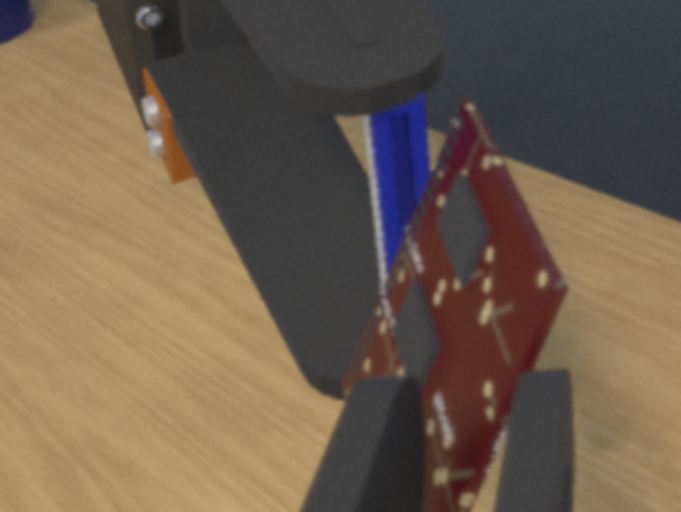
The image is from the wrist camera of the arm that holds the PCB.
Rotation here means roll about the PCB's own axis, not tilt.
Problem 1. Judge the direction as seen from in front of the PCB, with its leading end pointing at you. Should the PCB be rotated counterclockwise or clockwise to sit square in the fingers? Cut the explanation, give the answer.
Clockwise

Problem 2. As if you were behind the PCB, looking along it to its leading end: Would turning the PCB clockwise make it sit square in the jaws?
No

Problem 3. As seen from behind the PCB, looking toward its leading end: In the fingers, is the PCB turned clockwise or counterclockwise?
Clockwise

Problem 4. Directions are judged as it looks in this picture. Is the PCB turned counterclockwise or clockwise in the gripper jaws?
Clockwise
